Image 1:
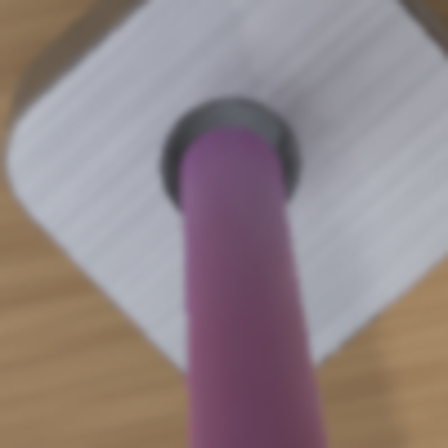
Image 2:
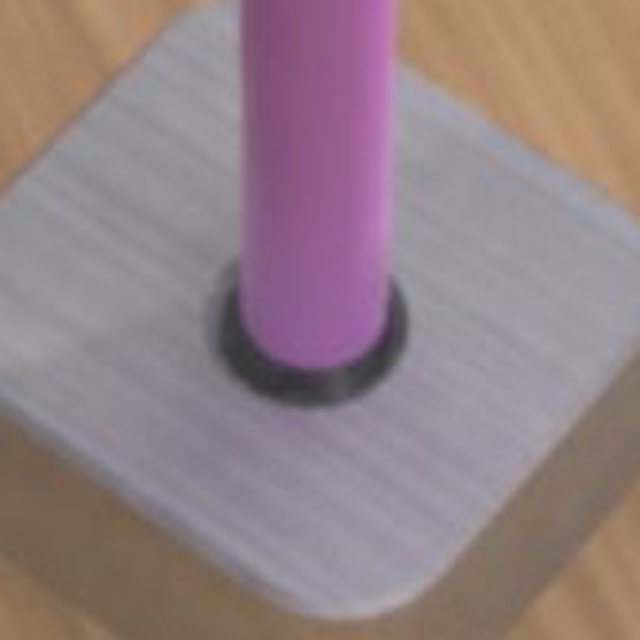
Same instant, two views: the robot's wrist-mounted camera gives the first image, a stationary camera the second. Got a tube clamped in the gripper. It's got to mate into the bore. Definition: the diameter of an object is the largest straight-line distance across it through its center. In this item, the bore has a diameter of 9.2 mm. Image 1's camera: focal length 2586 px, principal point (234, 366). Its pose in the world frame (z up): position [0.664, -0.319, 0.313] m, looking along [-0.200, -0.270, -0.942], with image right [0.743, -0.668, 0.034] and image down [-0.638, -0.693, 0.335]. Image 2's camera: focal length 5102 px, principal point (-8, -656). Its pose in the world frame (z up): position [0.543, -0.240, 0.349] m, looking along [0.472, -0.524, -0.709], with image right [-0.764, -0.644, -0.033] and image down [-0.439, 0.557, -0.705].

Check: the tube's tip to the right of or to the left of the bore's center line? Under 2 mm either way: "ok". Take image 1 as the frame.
ok
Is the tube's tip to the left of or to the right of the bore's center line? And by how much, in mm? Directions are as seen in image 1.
left, 0.1 mm
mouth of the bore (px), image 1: (230, 165)
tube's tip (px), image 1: (230, 175)
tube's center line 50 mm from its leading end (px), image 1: (253, 403)
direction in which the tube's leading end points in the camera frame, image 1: [-0.03, -0.33, 0.94]
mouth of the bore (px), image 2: (306, 321)
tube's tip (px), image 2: (313, 306)
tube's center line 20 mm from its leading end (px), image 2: (316, 76)
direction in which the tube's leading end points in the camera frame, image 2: [0.04, 0.70, 0.71]
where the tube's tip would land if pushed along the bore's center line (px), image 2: (313, 321)
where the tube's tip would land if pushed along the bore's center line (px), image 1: (230, 170)
